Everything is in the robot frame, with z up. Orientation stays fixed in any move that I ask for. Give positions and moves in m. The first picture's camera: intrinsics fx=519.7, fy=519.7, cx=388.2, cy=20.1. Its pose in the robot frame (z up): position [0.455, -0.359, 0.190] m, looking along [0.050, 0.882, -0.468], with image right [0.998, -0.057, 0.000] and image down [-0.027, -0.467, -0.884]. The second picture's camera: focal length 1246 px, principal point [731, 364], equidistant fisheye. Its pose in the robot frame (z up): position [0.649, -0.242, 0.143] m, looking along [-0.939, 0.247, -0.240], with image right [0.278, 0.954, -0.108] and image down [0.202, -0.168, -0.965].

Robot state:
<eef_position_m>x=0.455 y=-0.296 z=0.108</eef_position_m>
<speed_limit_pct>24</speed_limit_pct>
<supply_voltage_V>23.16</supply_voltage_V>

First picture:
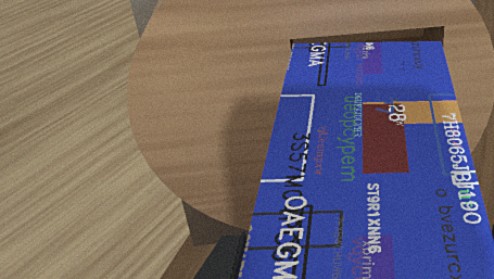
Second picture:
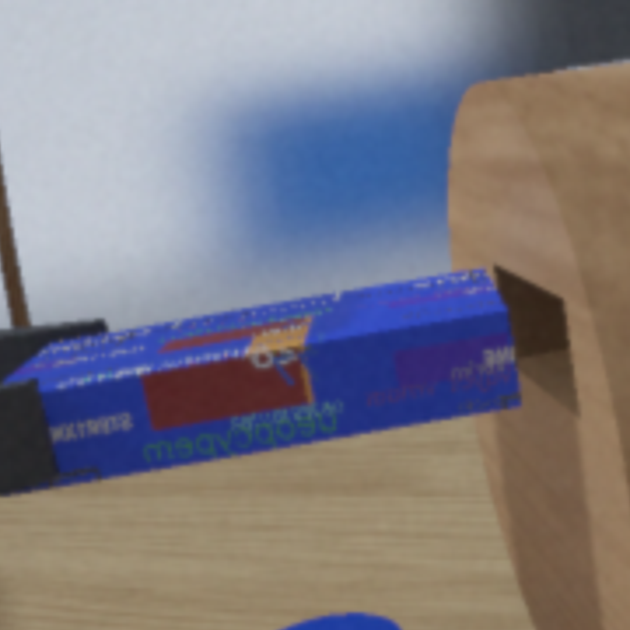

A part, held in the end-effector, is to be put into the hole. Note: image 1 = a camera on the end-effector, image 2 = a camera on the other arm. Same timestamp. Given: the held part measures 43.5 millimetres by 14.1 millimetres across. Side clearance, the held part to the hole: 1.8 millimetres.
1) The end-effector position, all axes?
x=0.455 y=-0.296 z=0.108
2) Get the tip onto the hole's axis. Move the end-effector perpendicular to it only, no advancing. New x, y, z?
x=0.456 y=-0.296 z=0.107
